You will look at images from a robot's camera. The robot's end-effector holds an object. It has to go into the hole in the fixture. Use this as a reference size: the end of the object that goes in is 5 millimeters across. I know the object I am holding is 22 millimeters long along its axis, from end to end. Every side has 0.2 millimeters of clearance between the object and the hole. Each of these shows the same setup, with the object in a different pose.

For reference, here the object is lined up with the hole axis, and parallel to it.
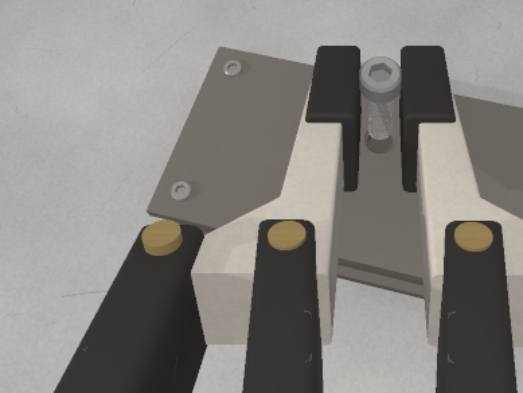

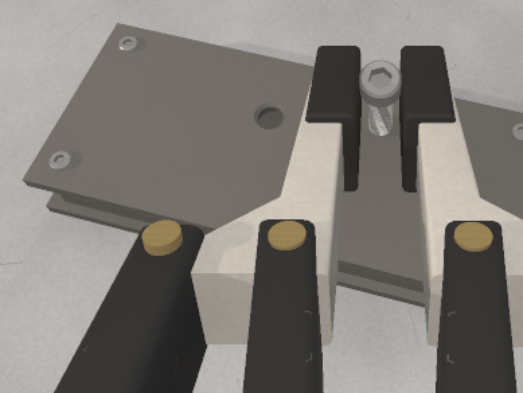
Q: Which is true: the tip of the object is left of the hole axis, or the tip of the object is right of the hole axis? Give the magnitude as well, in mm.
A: right, 23 mm
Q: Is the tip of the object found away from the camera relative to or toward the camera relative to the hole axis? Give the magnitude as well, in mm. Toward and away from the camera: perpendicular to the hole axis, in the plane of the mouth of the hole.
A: toward, 5 mm
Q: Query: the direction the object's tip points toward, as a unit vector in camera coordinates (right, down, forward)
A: [0.02, 0.42, 0.91]

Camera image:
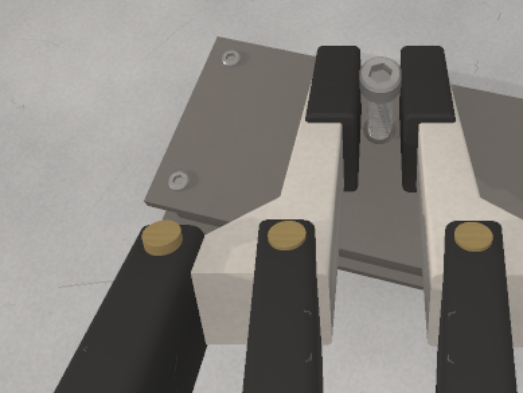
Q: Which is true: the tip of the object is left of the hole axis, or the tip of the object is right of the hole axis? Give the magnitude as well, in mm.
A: 0 mm
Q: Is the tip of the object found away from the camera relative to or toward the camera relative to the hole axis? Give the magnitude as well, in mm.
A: toward, 1 mm
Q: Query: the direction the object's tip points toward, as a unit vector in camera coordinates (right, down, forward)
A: [0.00, 0.50, 0.87]
